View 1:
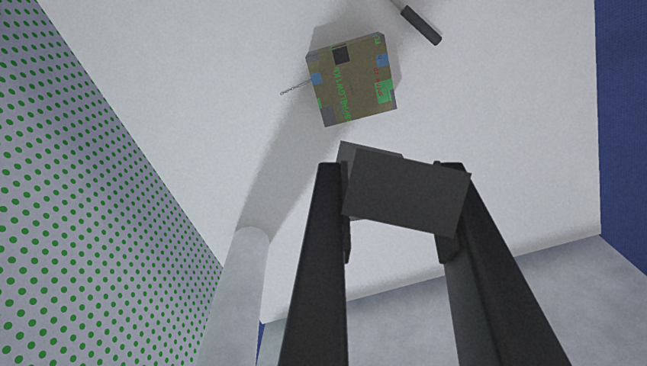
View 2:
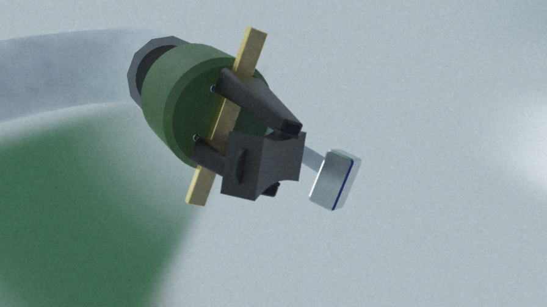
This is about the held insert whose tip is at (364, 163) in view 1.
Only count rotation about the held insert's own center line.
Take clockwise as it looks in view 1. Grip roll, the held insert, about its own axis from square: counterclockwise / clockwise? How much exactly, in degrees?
Clockwise, 12°
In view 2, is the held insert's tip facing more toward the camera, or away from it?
Toward
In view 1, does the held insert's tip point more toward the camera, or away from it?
Away
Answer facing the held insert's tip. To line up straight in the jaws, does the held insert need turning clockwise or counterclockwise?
Clockwise
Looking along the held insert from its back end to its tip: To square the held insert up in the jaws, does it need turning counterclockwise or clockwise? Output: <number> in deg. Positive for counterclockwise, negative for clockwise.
12
